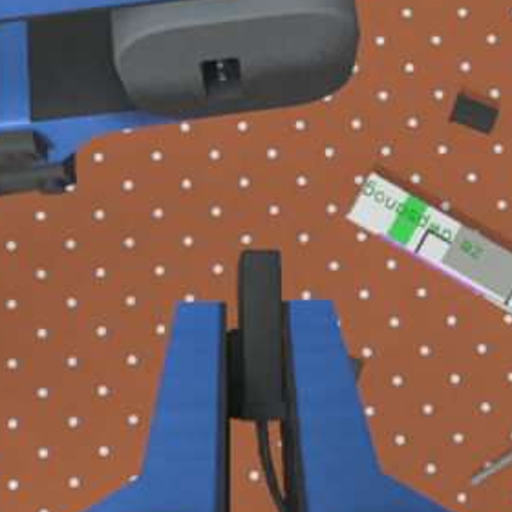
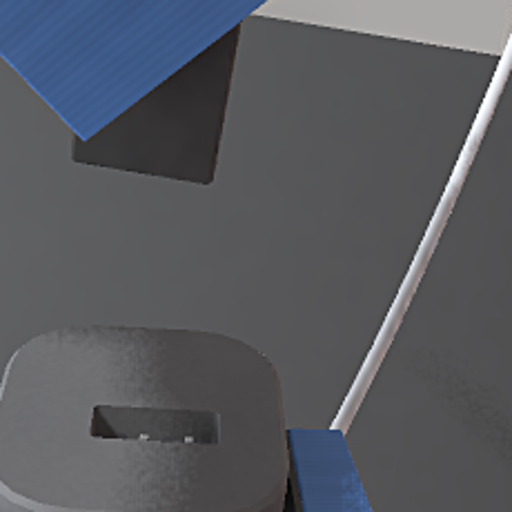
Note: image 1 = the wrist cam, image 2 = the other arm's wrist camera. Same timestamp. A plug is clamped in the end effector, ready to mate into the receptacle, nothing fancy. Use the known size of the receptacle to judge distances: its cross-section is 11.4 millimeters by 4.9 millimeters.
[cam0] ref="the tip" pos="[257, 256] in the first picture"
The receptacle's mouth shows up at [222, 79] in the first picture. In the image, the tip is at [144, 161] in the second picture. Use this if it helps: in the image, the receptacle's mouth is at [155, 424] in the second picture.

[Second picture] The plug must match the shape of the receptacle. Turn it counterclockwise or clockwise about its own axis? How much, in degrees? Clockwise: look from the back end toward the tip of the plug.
Counterclockwise, 6 deg
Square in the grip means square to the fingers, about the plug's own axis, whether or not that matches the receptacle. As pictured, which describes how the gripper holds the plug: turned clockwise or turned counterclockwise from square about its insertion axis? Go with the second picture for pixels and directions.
It's held turned clockwise from square.
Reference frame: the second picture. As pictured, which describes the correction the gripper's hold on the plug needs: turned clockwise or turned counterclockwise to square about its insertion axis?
It needs to be turned counterclockwise.
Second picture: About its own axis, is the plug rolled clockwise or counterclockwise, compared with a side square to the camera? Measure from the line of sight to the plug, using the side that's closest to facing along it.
Clockwise
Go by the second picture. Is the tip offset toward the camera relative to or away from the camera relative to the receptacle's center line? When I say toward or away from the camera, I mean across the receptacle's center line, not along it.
Away
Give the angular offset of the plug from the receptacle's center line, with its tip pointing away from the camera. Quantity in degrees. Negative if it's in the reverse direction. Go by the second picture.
5
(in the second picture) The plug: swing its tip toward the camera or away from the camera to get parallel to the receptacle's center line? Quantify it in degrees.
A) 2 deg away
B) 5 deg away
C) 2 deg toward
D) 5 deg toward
D
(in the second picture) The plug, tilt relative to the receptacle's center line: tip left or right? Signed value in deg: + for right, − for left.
-5
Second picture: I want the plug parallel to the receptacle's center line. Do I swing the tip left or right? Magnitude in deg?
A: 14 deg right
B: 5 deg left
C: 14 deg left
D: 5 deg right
D
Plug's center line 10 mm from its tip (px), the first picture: [259, 341]
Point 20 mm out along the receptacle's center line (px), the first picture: [238, 232]
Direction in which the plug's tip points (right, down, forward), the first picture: [-0.02, -0.99, 0.10]
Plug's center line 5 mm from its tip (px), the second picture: [152, 101]
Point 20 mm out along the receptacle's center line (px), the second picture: [165, 217]
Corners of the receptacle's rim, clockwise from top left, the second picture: [93, 404], [219, 411], [220, 444], [88, 437]
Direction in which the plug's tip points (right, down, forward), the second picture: [-0.10, 0.77, 0.63]
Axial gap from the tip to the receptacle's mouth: 24 mm
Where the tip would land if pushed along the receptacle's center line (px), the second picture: [135, 410]
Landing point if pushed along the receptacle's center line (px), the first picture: [236, 71]
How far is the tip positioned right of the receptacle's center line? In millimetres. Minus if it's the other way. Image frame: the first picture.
2
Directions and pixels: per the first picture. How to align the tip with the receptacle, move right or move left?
Left
